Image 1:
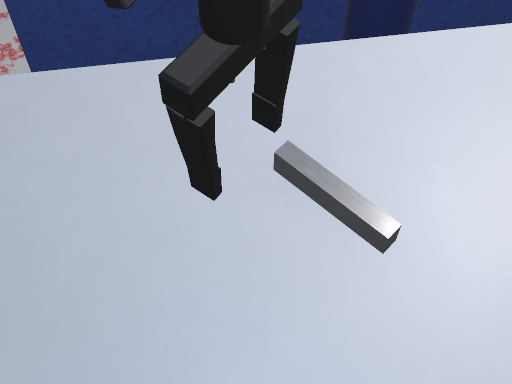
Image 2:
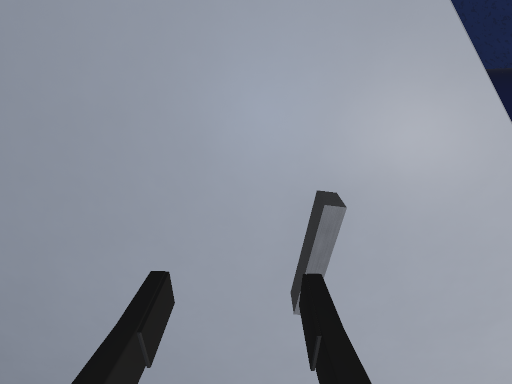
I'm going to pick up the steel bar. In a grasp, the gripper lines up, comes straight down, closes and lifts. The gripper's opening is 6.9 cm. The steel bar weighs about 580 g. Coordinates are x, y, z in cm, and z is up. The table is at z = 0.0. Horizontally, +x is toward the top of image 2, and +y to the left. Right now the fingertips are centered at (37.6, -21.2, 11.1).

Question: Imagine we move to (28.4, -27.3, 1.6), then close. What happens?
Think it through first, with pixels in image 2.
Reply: Open fingertips: (272, 281) and (338, 283)
Their height above the table: 1.6 cm
Way in: clear.
The fingers overlap it by 1.3 cm from their tips.
Width at the pads: 2.1 cm
Once gripped, the pads press on it head-on.
Weight: about 580 g
Center of mass: (313, 257), 3.3 cm horizontally from the middle of where it's gripped
The pads can hold that.
Answer: It's held firmly, and lifts cleanly.

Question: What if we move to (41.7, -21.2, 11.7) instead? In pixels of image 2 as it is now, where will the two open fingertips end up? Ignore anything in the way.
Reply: (154, 230) and (309, 233)

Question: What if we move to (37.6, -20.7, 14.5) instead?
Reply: (136, 350) and (303, 353)
